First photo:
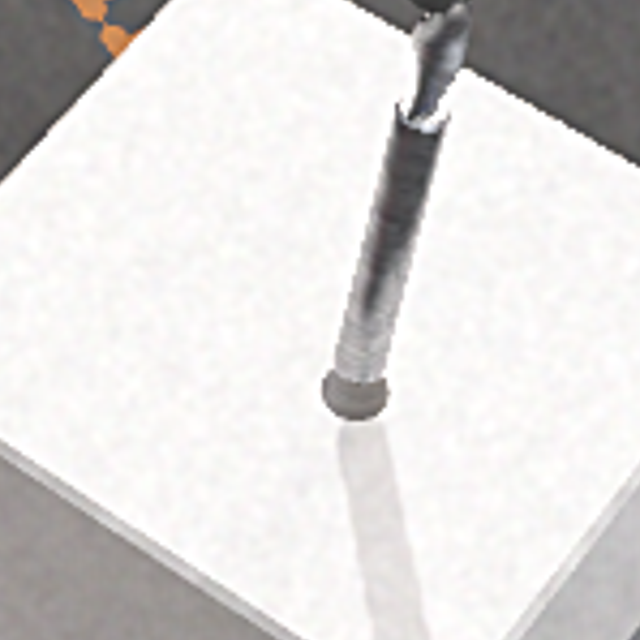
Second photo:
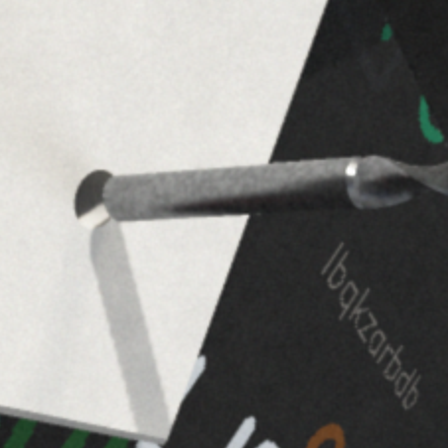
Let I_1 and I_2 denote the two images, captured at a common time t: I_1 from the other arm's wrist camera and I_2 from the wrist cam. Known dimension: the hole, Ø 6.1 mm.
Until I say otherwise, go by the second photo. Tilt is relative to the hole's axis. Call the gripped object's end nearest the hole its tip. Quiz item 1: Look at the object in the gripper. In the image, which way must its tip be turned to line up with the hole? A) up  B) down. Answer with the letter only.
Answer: A

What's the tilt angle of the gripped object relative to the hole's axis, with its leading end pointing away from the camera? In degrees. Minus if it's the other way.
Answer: +2

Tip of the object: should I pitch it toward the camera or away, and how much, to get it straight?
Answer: Toward, 2°

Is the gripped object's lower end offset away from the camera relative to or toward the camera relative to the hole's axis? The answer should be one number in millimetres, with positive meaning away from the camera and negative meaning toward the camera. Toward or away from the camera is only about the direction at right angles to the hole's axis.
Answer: 0

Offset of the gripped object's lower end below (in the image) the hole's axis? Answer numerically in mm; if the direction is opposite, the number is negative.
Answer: -1

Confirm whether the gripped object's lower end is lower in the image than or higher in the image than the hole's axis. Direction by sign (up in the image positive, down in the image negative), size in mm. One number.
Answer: +1
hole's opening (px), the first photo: (355, 391)
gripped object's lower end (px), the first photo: (357, 368)
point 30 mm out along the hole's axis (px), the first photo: (377, 200)
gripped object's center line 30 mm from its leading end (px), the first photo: (424, 105)
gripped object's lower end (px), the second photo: (116, 199)
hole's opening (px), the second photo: (97, 199)
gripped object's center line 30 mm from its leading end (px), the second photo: (367, 182)
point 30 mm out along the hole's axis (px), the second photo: (331, 279)
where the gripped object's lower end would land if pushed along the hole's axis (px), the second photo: (96, 192)
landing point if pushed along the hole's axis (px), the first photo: (355, 384)
